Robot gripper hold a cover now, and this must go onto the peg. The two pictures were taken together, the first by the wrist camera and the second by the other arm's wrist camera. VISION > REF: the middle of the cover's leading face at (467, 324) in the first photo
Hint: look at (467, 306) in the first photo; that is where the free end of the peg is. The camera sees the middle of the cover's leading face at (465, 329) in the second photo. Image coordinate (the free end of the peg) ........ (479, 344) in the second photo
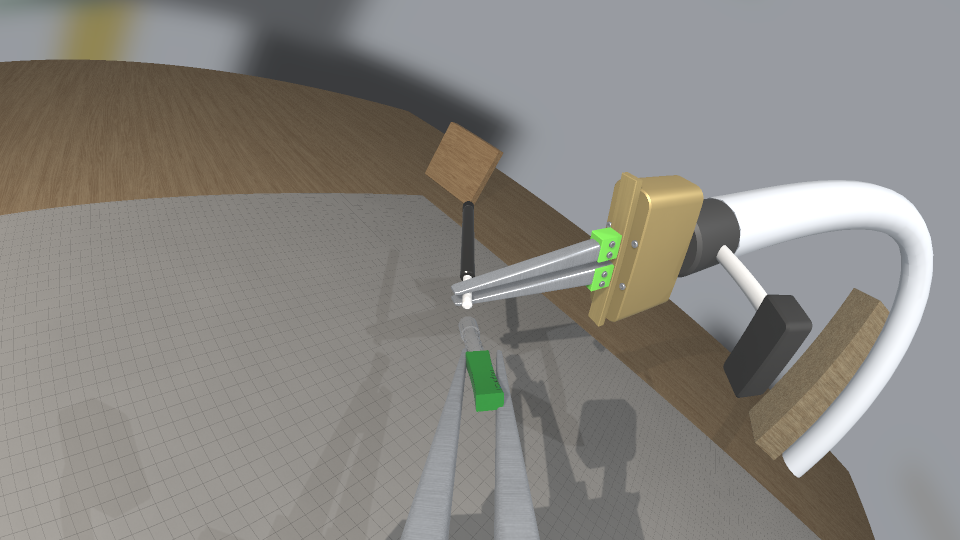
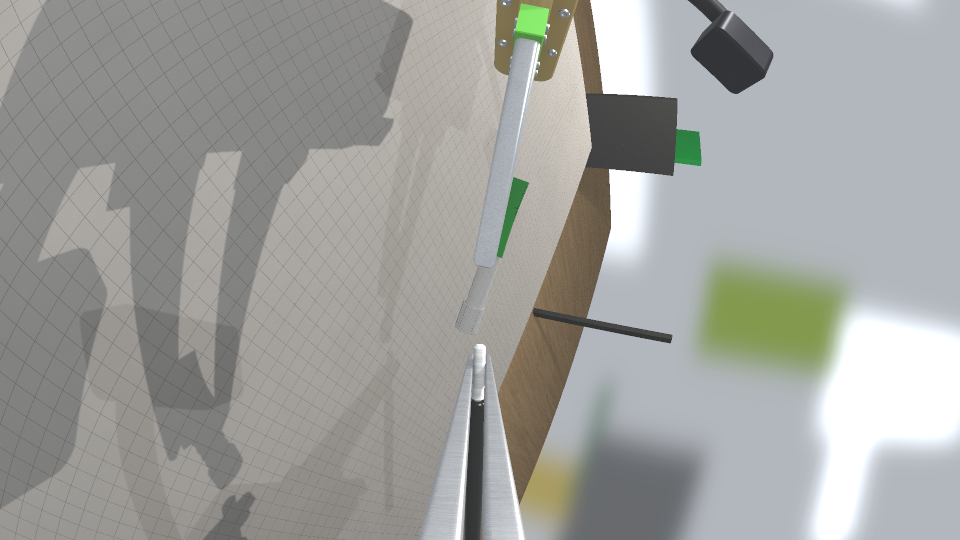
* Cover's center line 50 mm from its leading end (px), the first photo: (482, 377)
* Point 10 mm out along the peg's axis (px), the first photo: (467, 319)
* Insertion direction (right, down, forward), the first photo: [-0.02, -0.58, 0.81]
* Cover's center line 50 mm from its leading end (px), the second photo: (505, 218)
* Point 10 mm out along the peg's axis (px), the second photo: (480, 322)
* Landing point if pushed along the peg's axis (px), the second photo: (464, 344)
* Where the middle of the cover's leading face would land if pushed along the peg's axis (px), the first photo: (467, 316)
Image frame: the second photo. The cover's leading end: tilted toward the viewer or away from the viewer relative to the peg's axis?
Away
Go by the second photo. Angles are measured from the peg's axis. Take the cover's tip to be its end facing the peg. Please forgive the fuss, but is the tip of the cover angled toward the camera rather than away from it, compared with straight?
No
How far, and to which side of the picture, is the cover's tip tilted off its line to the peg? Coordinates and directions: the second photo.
17° to the left
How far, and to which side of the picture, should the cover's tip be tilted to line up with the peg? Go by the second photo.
17° to the right
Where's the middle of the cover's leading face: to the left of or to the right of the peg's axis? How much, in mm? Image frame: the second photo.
Left, 7 mm
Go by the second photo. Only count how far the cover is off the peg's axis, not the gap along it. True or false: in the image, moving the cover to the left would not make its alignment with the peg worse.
False
